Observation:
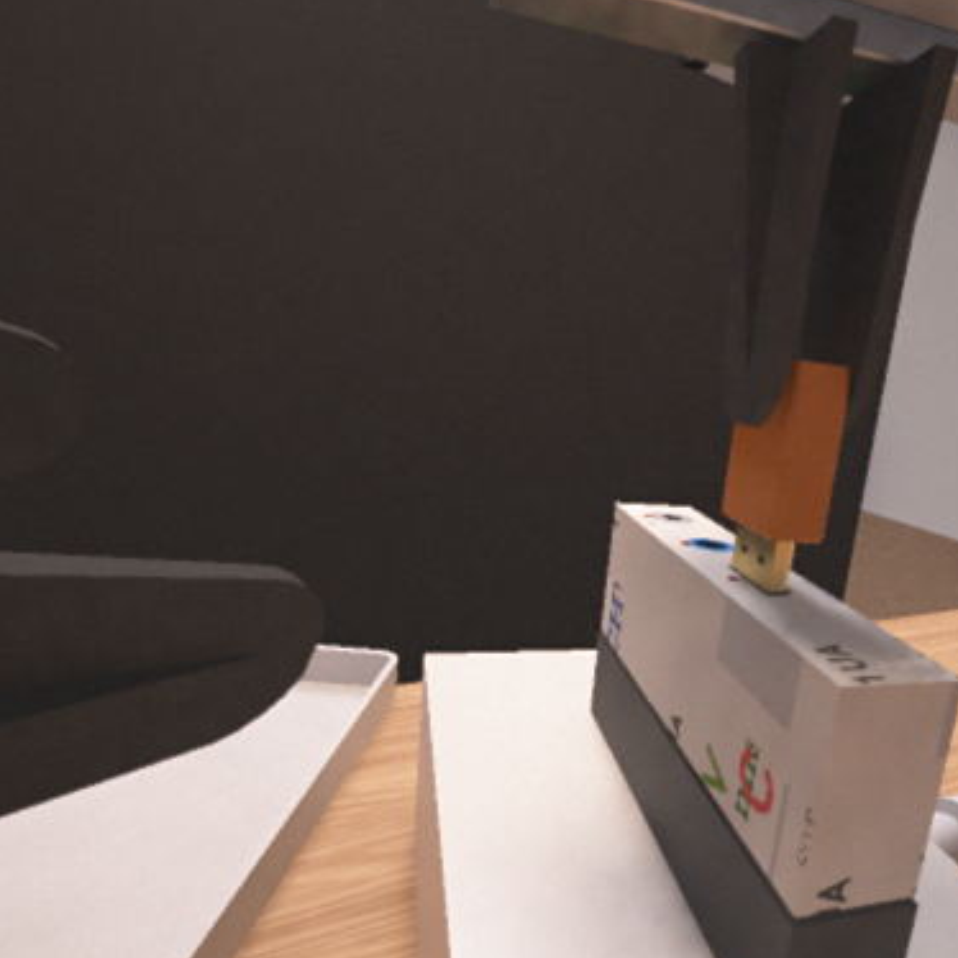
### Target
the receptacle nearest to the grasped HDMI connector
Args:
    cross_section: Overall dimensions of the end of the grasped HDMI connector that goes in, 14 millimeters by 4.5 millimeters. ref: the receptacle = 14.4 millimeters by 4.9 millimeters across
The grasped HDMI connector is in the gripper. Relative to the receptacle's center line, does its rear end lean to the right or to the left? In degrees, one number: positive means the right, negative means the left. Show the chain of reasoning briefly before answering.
Tip at (760, 579)
30 mm back along its center line: (789, 399)
If it were straight, that would be at (789, 399)
The difference has a component of 0.0 px to the left
At about 6.37 px/mm, that's 0.0 / 6.37 = 0.0 mm
Its rear end leans asin(0.0 / 30) = 0° that way
Answer: 0

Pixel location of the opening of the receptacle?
(761, 580)

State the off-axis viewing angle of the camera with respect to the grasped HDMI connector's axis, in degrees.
74

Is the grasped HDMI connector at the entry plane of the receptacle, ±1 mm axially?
yes

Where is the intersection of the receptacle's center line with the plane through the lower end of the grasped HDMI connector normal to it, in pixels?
(761, 579)

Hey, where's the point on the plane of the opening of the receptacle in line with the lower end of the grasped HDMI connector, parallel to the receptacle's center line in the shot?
(760, 580)
